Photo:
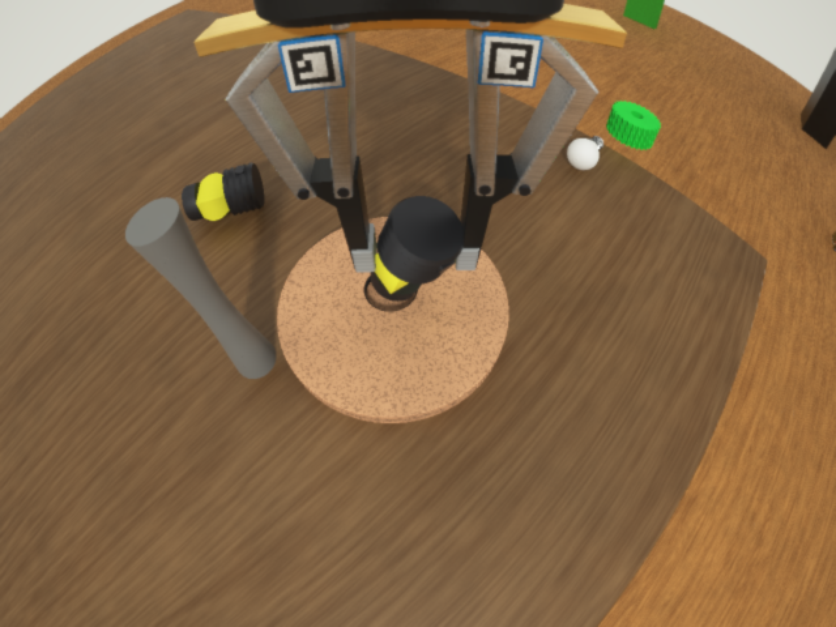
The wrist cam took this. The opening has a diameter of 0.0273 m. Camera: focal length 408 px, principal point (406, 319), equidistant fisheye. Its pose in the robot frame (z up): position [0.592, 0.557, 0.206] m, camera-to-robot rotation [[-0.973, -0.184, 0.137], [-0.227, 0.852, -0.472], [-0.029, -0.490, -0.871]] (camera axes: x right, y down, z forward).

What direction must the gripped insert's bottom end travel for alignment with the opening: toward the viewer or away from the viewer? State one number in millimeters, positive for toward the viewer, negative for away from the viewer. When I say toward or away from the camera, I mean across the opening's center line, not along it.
0.9

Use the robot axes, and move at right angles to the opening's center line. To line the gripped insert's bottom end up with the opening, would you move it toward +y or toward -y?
+y

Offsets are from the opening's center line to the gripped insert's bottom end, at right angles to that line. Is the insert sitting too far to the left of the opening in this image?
No

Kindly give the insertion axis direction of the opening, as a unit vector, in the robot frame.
[0.00, 0.00, -1.00]

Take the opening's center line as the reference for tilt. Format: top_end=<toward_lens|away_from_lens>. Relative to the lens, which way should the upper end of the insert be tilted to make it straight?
top_end=away_from_lens

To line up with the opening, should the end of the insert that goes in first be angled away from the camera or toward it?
toward

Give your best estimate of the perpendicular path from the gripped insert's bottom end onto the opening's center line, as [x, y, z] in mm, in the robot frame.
[1.9, 1.6, 0.0]

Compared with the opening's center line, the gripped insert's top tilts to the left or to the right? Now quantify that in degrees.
18° right

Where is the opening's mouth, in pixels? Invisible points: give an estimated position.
(390, 288)

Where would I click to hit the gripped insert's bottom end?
(394, 278)

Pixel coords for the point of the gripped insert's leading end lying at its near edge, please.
(394, 301)

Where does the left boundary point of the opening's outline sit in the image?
(365, 290)

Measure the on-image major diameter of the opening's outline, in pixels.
50

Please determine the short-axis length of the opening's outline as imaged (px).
42

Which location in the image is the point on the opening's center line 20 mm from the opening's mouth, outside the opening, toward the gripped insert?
(388, 265)

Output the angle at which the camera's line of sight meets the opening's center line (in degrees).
34

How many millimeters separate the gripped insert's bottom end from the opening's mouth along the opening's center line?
7.2 mm

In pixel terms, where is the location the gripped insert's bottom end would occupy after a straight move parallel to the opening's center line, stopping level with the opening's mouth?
(394, 286)
